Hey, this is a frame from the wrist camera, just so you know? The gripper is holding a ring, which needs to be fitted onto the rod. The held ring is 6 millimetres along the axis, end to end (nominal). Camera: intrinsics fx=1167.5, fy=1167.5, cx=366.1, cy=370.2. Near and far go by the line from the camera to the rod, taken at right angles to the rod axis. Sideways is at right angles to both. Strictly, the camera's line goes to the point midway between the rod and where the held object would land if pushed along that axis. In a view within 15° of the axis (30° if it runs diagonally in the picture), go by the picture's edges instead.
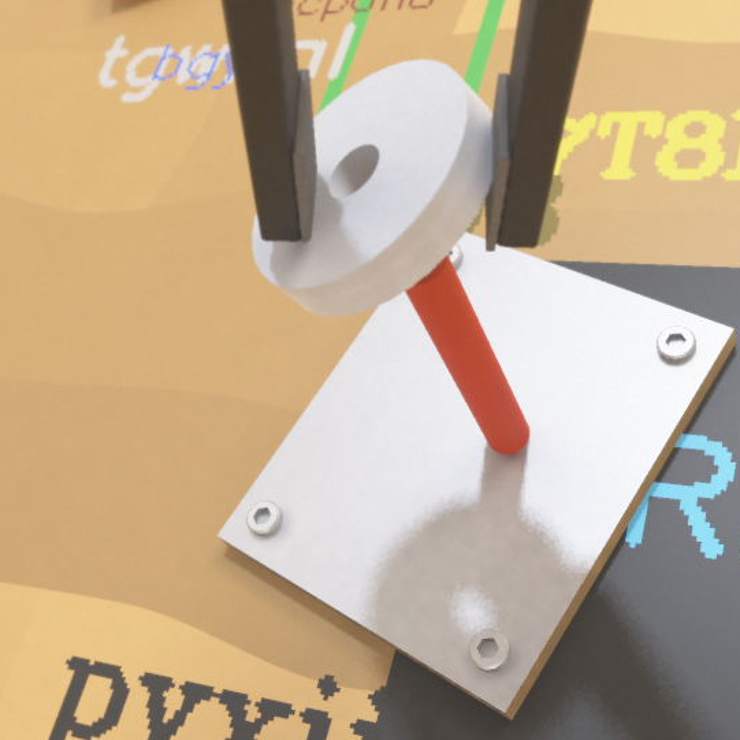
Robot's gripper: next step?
Swing the ring's tail end 17 deg to the right and 13 deg nearer to the camera, pivoting on its leading end. Move the ring 0.7 mm nearer to the camera. Then push it straight on.
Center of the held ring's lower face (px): (388,203)
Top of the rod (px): (420,261)
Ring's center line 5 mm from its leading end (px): (357,174)
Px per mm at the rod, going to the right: 9.3
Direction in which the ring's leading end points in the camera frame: [0.63, 0.49, 0.61]
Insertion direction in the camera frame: [0.33, 0.50, 0.80]
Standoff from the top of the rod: 9.8 mm
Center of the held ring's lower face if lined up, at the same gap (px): (392,206)
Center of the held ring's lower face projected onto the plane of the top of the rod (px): (416,258)
